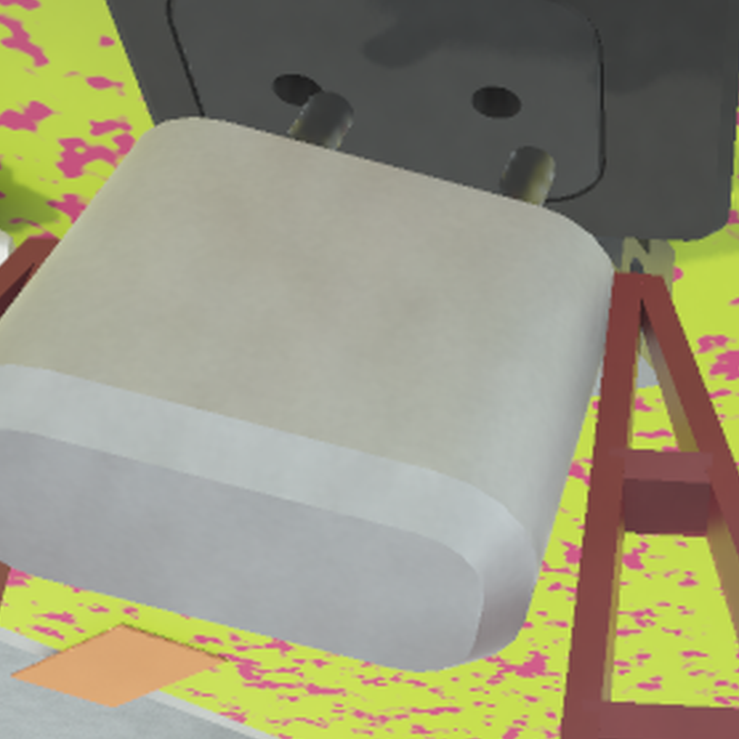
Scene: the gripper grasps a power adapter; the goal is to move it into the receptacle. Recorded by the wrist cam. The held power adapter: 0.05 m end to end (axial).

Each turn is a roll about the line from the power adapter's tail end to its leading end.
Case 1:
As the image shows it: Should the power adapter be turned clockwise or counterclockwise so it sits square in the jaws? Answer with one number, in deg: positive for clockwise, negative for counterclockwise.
-10
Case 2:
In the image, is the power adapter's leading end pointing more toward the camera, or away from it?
Away
